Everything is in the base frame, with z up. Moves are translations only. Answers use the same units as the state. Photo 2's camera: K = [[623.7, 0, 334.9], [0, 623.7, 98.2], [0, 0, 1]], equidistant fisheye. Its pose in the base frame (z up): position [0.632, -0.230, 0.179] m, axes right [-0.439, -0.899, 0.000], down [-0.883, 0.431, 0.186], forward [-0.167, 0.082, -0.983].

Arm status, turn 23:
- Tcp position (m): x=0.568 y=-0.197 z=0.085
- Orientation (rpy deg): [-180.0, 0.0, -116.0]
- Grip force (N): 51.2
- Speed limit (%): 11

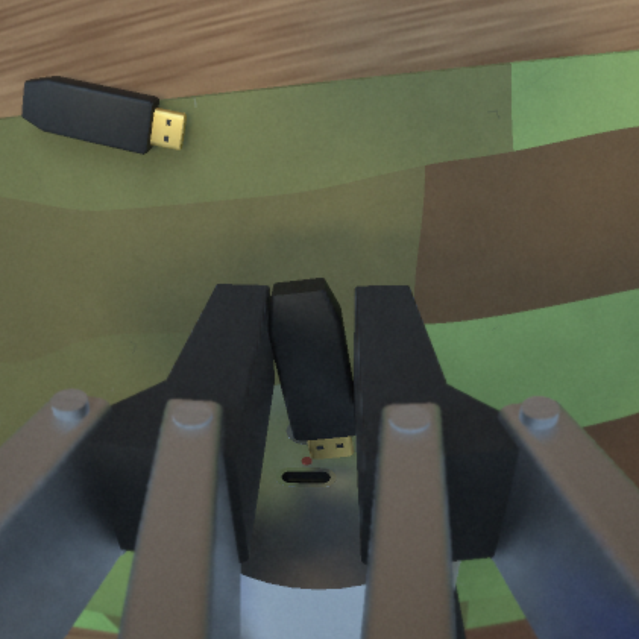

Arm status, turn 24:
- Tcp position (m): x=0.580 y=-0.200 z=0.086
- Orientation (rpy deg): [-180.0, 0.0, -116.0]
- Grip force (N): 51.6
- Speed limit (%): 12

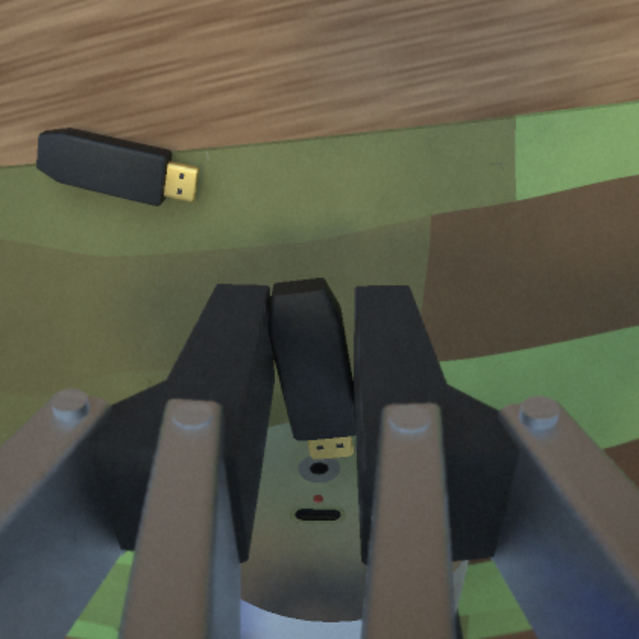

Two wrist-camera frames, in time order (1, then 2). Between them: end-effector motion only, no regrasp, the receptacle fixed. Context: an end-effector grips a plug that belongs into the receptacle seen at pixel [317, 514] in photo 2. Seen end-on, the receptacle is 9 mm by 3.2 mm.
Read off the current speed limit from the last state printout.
12%

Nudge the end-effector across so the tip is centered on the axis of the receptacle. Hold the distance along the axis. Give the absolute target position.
x=0.581 y=-0.197 z=0.090

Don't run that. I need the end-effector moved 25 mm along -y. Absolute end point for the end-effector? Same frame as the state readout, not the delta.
x=0.580 y=-0.225 z=0.086

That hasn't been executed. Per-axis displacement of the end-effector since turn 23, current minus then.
x=0.012 y=-0.003 z=0.001
